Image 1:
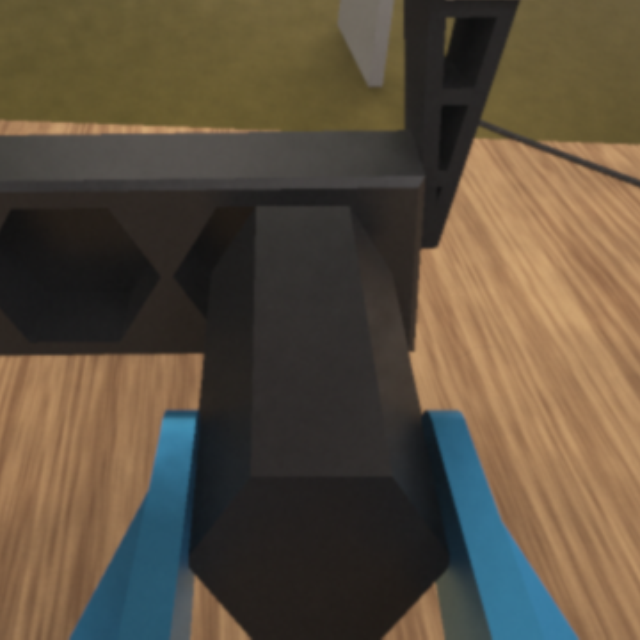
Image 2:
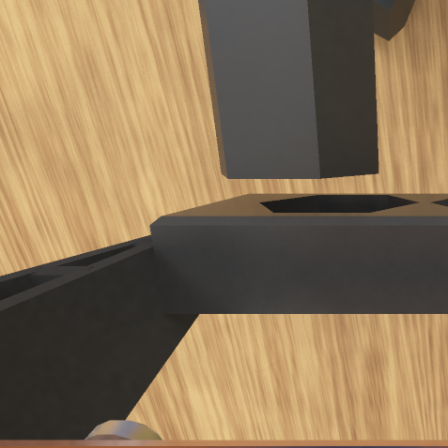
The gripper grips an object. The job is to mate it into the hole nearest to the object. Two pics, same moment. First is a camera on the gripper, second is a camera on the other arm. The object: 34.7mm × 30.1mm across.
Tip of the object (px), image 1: [301, 272]
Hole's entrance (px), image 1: [266, 275]
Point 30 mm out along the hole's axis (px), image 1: [266, 392]
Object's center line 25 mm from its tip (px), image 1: [307, 372]
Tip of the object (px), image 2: [300, 173]
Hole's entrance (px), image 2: [339, 202]
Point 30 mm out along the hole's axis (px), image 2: [330, 64]
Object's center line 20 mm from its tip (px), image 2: [291, 74]
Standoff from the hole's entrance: 0.0071 m
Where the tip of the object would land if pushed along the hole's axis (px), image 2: [302, 206]
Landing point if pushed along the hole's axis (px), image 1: [300, 249]

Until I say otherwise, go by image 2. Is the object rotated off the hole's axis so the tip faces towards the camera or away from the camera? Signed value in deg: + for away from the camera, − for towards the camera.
-0.1

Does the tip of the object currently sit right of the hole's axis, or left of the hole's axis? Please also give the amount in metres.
0.0082 m left

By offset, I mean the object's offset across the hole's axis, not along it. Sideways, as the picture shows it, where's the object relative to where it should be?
Too far left

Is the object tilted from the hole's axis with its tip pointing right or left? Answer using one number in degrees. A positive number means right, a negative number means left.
0.0

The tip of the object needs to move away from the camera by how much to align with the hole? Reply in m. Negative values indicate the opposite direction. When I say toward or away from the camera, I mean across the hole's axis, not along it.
+0.0042

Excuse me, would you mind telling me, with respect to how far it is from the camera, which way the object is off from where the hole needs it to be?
Too near the camera
